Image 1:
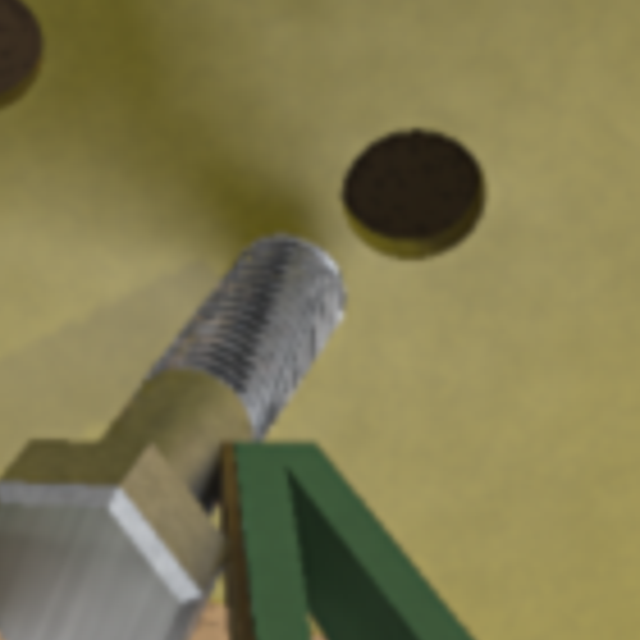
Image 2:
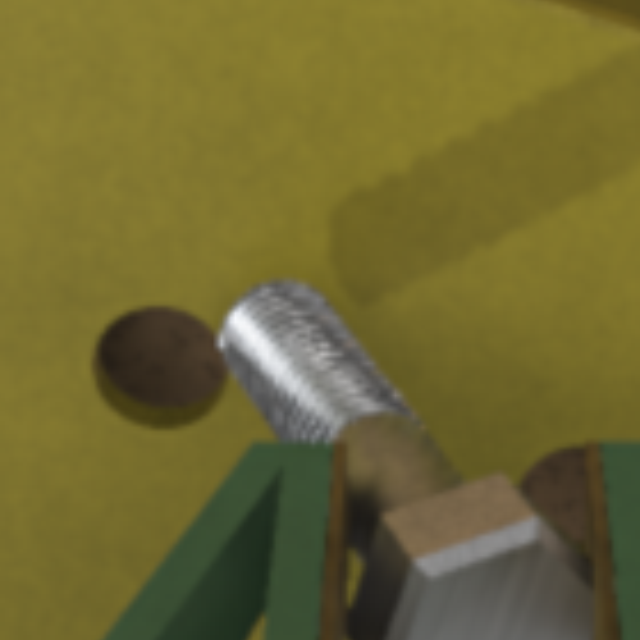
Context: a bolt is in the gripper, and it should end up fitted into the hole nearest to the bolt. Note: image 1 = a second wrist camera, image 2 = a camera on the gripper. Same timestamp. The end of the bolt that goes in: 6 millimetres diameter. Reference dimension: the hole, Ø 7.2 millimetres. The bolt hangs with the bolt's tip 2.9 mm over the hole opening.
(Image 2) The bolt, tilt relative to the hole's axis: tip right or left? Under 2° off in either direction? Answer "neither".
Left
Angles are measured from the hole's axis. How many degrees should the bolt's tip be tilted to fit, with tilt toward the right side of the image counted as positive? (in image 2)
21°
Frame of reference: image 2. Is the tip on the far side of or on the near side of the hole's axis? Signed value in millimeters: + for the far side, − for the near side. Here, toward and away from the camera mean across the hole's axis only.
-4.8
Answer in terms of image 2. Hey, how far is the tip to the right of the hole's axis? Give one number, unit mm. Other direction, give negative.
5.5
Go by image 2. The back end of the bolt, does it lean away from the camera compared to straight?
No
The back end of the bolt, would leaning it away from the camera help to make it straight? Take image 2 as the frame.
Yes
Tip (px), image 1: (290,286)
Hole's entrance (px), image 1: (413,195)
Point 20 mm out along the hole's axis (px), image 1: (467,384)
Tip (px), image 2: (274,330)
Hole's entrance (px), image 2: (160,368)
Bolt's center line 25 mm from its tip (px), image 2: (454,579)
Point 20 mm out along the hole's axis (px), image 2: (117,574)
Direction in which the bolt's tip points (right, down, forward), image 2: [-0.29, -0.30, 0.91]
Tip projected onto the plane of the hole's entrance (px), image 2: (278,304)
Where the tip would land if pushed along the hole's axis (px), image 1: (286,261)
